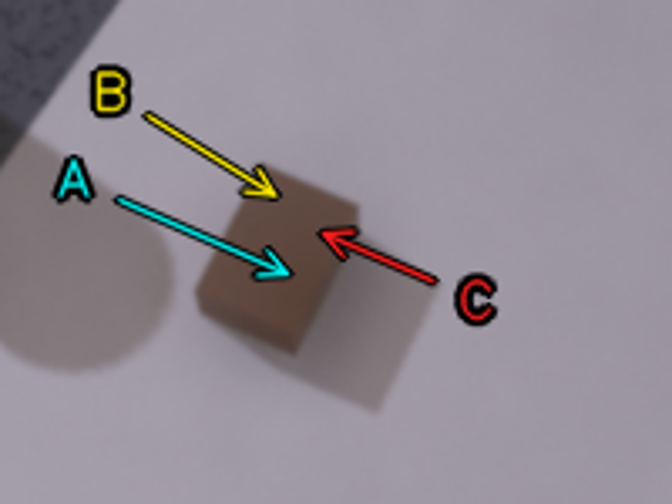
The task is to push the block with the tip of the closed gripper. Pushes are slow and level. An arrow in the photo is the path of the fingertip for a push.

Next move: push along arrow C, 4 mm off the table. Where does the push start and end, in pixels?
From [433, 281] to [323, 233]

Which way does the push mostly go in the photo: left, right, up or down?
left

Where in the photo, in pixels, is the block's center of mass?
[278, 260]

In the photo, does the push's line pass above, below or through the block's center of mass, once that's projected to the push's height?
Above it

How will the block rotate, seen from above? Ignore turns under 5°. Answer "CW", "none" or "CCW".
CCW
